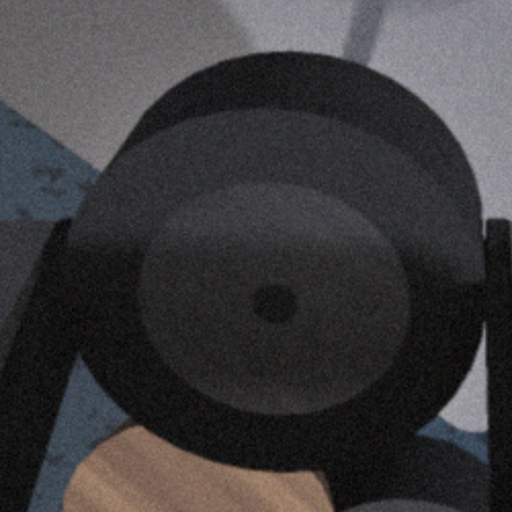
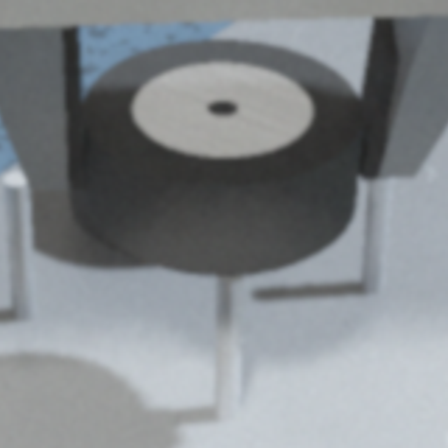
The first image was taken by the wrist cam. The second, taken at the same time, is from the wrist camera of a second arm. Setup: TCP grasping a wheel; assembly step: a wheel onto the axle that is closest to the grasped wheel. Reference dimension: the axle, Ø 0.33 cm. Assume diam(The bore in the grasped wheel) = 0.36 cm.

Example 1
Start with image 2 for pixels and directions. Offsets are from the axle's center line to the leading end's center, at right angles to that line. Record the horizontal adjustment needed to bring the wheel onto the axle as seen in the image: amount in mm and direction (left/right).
1.2 mm right

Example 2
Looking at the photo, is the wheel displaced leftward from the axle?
Yes

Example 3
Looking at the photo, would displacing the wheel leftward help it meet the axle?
No
